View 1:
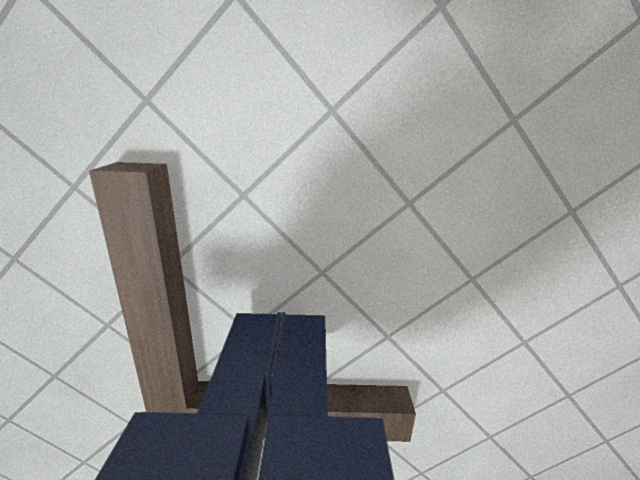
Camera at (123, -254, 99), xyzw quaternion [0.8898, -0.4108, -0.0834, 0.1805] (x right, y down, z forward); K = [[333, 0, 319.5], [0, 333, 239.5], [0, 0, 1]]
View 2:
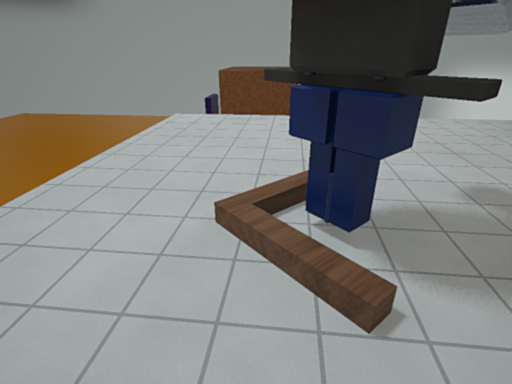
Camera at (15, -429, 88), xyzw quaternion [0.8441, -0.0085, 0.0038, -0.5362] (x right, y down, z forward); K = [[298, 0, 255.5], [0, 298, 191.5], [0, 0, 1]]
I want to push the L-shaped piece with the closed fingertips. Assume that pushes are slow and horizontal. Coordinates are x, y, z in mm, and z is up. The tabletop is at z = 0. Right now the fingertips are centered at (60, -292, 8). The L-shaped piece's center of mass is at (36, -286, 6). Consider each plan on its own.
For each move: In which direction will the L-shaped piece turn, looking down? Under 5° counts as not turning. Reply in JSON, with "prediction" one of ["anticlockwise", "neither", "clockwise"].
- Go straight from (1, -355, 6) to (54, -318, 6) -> {"prediction": "anticlockwise"}
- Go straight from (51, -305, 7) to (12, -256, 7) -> {"prediction": "neither"}
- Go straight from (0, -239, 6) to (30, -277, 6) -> {"prediction": "neither"}
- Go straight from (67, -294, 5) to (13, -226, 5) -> {"prediction": "anticlockwise"}
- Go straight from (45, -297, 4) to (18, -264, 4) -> {"prediction": "neither"}
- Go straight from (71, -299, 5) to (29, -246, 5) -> {"prediction": "anticlockwise"}
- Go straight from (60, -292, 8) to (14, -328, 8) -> {"prediction": "clockwise"}
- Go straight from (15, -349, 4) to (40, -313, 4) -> {"prediction": "anticlockwise"}
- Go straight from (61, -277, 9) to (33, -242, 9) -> {"prediction": "anticlockwise"}
